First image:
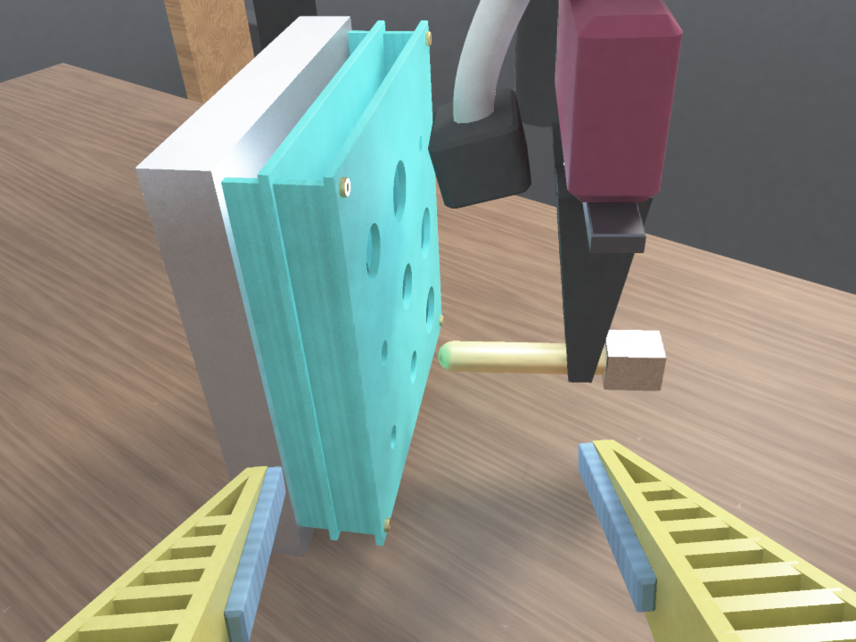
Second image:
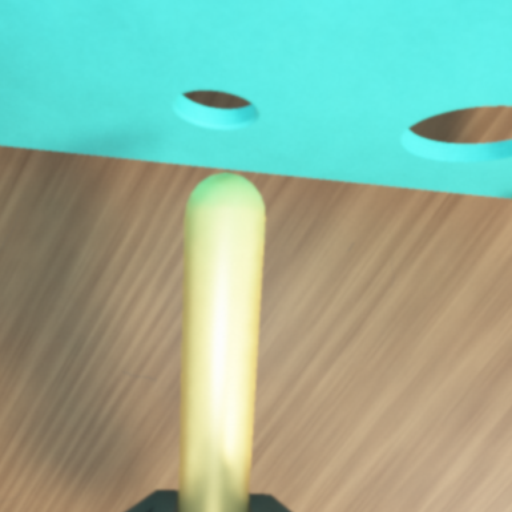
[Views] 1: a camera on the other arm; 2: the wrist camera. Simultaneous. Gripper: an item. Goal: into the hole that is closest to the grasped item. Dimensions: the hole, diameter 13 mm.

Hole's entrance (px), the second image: (215, 111)
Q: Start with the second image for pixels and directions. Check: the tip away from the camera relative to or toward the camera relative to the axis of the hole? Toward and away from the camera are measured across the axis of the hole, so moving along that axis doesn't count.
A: Toward
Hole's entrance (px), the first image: (413, 366)
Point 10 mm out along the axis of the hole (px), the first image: (437, 368)
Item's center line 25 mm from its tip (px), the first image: (498, 357)
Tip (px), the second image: (226, 175)
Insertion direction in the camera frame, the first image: [-0.98, -0.07, 0.17]
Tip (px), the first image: (438, 356)
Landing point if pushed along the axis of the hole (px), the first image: (414, 354)
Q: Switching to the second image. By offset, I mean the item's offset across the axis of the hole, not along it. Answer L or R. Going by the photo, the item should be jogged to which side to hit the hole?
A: L
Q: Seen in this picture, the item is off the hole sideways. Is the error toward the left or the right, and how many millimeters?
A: Toward the right, 2.8 mm
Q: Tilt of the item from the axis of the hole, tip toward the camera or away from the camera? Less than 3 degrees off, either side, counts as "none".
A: none
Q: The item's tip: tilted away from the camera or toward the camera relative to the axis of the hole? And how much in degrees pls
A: 0 degrees
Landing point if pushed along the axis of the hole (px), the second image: (234, 100)
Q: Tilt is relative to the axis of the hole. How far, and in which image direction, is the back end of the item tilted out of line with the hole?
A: 4° to the right
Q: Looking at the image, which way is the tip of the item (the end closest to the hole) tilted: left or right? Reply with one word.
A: left
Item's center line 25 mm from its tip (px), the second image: (219, 338)
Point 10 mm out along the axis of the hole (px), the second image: (208, 179)
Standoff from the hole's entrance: 10.3 mm
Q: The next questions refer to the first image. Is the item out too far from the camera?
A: No
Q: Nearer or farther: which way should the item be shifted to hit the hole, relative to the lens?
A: Farther
